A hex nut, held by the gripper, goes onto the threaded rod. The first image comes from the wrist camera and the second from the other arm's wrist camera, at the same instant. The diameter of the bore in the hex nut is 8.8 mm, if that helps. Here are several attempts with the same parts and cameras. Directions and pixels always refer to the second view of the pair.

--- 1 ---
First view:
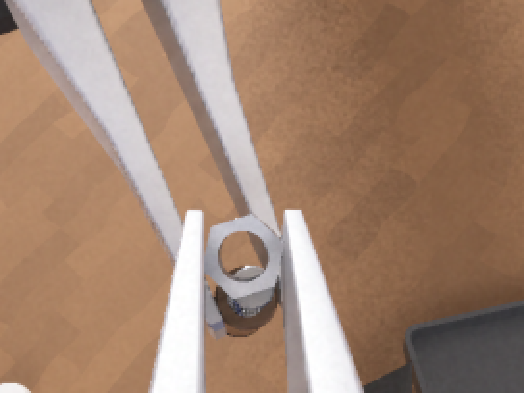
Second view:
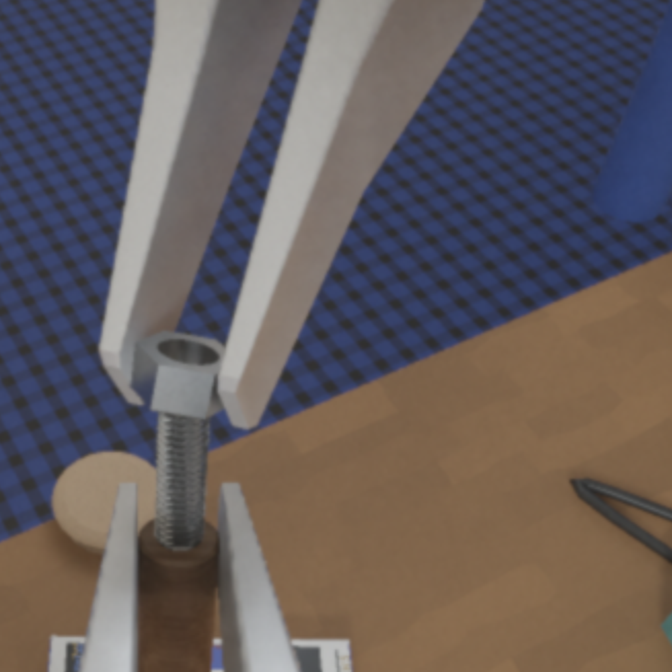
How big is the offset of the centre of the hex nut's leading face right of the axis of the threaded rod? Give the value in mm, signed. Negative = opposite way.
-1
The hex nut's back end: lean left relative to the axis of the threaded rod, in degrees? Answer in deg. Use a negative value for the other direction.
-8.3
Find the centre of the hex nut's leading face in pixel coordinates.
(179, 396)
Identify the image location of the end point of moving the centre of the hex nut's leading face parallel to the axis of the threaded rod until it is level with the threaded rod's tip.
(179, 405)

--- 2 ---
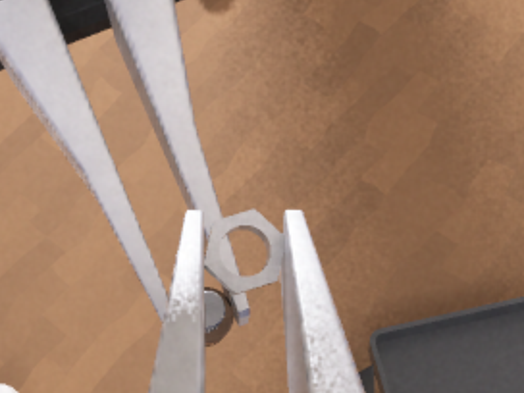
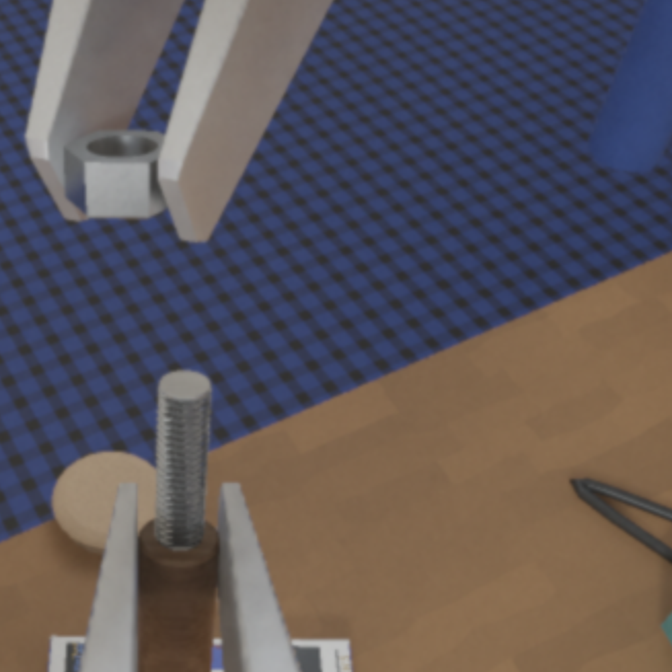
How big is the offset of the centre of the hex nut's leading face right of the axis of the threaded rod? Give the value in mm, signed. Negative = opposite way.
-9
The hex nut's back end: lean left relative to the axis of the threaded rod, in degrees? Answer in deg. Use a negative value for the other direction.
1.5
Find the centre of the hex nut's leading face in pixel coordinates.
(123, 200)
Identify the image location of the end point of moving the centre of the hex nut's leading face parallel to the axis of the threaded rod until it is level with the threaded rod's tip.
(124, 402)
